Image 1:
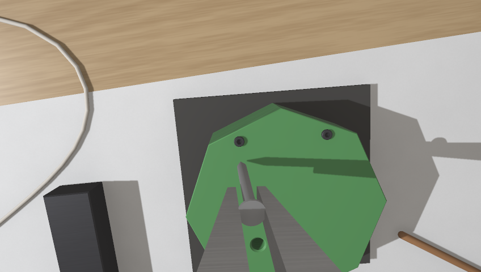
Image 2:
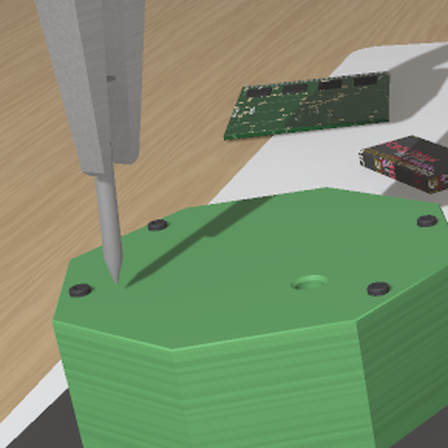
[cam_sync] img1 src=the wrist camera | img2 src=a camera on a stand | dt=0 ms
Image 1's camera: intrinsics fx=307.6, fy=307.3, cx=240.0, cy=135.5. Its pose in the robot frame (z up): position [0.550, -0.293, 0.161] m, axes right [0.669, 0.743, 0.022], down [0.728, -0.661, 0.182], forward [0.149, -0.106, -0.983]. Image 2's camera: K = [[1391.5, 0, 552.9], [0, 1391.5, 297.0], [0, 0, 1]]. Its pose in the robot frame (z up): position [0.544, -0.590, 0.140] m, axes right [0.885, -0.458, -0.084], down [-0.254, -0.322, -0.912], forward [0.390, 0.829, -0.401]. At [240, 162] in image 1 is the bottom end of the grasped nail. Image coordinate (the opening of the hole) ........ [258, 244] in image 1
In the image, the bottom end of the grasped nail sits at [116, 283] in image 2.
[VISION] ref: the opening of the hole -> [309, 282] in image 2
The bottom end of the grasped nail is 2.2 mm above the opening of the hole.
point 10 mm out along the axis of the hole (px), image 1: [260, 257]
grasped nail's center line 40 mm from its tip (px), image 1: [251, 209]
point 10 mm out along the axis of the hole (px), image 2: [301, 236]
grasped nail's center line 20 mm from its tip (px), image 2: [106, 189]
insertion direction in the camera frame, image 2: [0.08, 0.91, 0.40]
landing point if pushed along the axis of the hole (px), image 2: [118, 293]
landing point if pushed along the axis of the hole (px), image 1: [240, 160]
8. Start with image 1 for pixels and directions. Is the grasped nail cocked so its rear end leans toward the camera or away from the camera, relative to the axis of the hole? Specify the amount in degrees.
away, 5.4°
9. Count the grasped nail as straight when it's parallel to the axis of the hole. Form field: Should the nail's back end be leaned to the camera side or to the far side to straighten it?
The back end should be leaned 5.4° to the camera side.
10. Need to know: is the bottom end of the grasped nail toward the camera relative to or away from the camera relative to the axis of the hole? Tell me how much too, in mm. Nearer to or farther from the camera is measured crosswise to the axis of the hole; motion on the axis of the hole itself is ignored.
toward, 39.6 mm
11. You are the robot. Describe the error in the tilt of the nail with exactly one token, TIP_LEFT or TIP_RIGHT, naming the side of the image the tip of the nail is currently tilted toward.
TIP_LEFT
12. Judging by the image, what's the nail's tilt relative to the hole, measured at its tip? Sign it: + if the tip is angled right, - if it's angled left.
-2.5°
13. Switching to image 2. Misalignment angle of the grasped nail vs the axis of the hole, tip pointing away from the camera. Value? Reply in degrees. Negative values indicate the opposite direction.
-0.1
